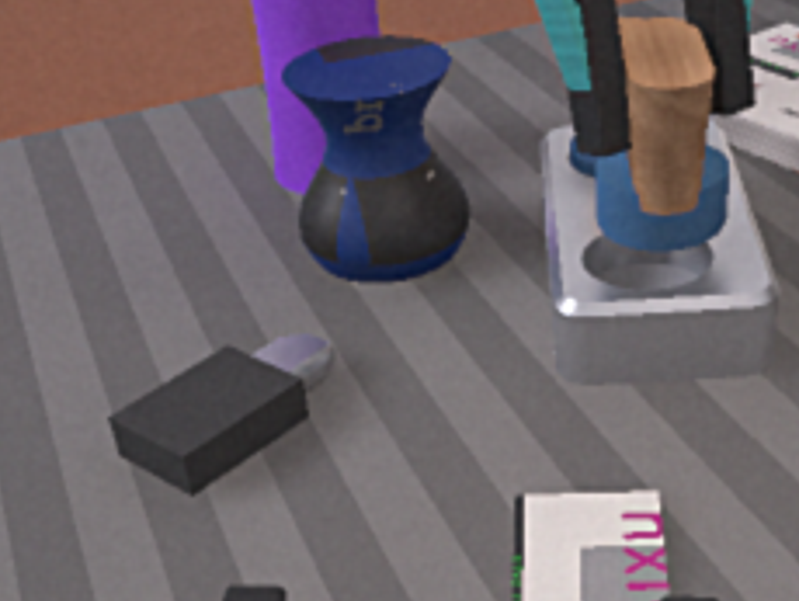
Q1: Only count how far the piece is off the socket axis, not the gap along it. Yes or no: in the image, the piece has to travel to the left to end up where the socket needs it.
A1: Yes
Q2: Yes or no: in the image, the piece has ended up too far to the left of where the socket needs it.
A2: No
